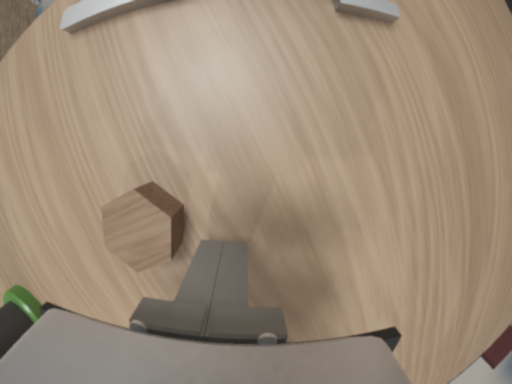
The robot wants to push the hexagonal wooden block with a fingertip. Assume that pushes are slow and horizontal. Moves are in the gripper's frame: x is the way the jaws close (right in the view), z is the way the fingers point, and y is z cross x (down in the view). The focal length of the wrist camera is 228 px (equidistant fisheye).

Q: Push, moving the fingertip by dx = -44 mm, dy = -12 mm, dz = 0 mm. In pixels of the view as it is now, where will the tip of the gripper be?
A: [149, 226]

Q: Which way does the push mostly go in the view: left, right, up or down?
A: left

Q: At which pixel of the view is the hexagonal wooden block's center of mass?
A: [144, 225]

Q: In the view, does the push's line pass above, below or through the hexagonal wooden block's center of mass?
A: Through it

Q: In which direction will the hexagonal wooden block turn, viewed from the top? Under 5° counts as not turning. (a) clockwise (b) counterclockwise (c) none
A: c
